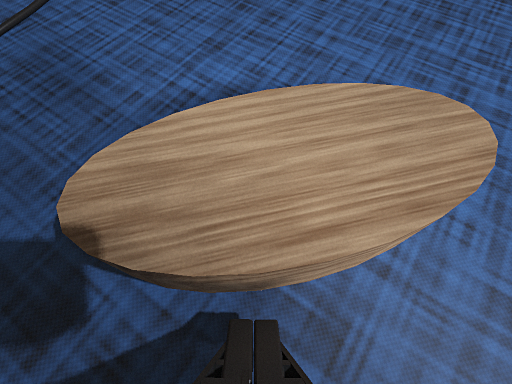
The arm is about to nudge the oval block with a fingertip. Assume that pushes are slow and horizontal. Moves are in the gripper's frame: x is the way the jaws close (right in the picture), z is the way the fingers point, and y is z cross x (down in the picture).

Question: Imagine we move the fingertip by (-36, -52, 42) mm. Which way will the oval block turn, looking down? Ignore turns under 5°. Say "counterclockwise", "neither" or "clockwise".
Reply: clockwise

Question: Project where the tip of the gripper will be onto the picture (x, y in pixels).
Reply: (175, 176)

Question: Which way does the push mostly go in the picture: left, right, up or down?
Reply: up

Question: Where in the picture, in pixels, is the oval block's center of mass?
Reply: (287, 184)

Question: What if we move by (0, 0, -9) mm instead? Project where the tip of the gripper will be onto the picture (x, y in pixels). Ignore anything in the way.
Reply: (253, 367)

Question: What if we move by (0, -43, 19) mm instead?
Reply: (254, 207)

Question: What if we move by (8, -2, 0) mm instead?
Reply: (275, 339)

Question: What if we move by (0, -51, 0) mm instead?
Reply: (254, 197)
